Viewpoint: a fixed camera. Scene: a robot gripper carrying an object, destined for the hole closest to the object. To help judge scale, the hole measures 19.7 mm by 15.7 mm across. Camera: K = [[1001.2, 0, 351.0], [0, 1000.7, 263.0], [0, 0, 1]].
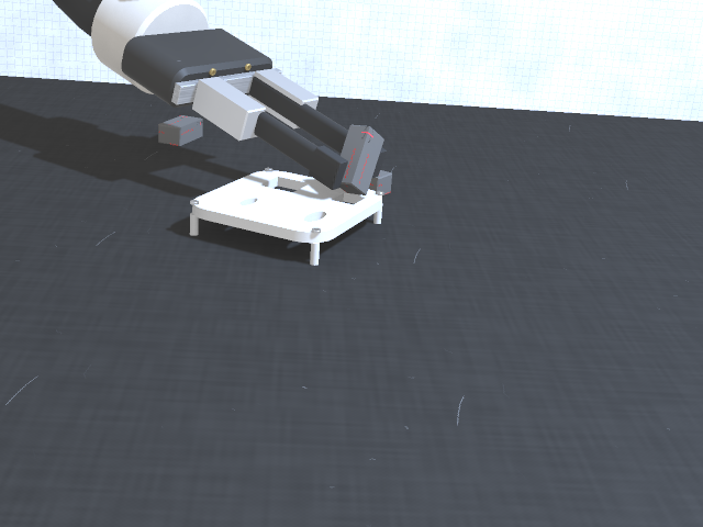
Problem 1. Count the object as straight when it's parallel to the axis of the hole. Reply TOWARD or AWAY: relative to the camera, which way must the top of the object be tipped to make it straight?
TOWARD

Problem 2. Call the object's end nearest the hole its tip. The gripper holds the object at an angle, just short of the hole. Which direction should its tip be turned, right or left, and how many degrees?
Right, 13 degrees

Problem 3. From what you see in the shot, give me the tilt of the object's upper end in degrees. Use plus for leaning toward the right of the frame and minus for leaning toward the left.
13°

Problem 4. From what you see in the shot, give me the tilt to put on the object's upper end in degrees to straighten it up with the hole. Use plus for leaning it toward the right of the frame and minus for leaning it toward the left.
-13°
